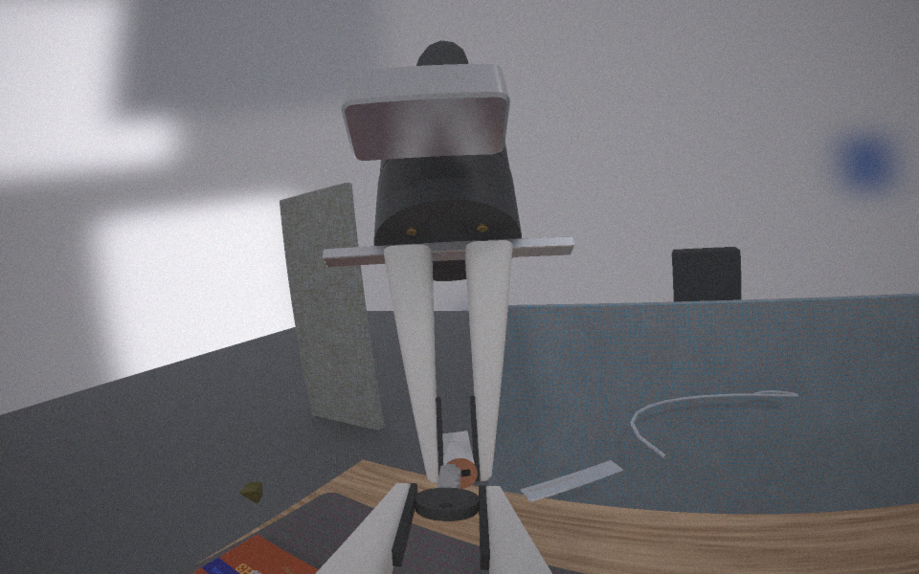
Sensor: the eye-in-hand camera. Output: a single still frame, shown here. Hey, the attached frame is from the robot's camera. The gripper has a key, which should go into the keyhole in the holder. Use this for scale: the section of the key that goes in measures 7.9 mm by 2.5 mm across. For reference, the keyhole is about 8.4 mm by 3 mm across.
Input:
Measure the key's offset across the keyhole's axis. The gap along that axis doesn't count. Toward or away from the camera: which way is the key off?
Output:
Toward the camera
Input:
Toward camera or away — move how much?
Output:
5 mm away from the camera.
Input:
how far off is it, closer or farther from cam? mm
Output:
closer, 5 mm
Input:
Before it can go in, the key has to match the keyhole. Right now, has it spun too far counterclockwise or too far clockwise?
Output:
clockwise
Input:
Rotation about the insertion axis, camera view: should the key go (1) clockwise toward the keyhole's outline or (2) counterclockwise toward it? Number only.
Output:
2
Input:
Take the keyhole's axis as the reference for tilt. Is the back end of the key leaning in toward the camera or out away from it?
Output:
toward
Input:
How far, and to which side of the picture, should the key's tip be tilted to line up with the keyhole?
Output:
3° to the left
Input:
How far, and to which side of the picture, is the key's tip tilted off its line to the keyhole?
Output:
3° to the right
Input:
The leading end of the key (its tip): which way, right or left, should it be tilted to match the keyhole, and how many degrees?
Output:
Left, 3°
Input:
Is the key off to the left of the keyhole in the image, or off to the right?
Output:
It's off to the left.
